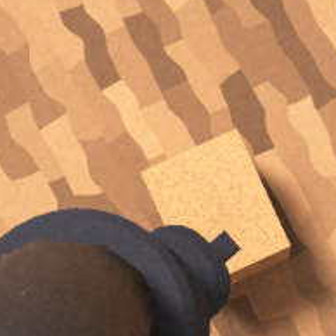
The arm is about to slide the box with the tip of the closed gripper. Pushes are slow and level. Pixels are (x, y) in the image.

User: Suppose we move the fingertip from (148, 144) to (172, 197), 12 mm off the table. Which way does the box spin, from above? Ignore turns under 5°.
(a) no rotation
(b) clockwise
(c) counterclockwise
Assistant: c
